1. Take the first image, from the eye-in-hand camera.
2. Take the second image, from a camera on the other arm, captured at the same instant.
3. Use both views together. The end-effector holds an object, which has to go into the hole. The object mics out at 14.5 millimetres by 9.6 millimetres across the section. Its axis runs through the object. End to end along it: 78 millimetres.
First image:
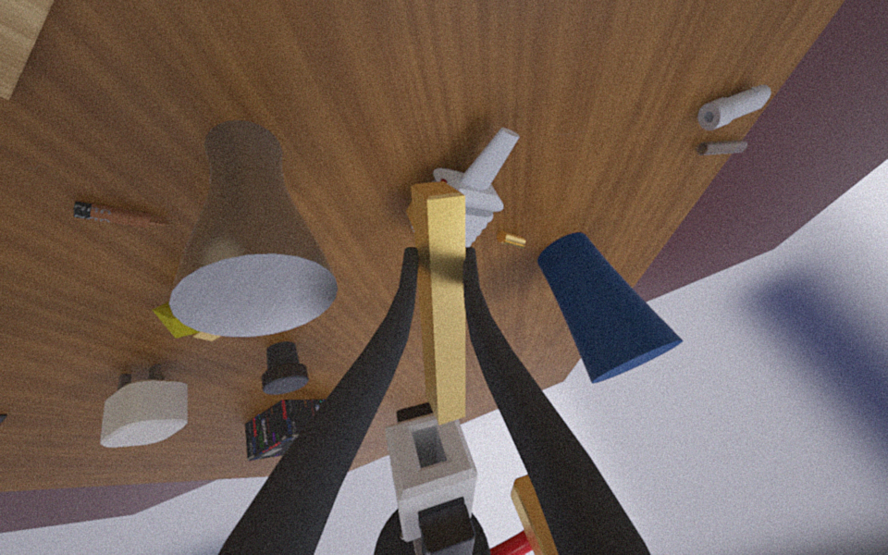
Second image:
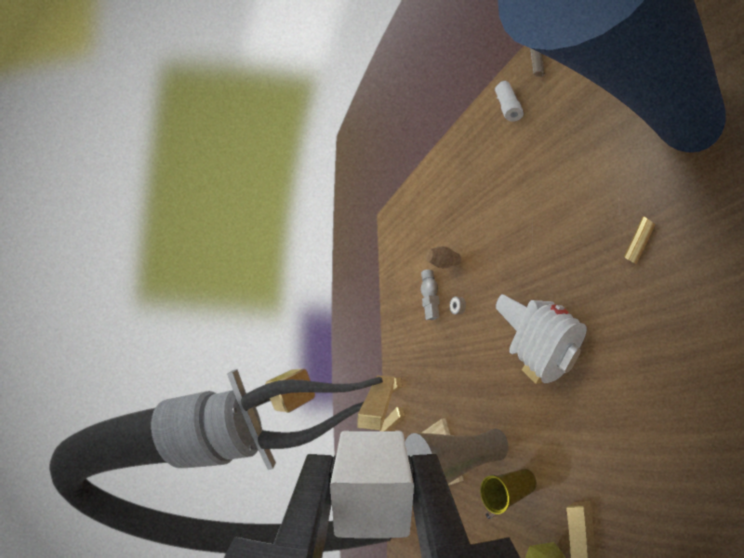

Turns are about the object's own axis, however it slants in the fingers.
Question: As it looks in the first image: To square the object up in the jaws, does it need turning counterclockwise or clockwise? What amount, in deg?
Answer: 19.9 degrees clockwise
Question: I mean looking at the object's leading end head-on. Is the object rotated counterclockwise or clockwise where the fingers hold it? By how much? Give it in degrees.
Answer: 19.9 degrees clockwise
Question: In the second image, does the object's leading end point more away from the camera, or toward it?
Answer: Toward
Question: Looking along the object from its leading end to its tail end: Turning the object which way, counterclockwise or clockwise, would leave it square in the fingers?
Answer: Counterclockwise
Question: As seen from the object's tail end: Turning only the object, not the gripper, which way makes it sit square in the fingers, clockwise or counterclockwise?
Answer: Clockwise
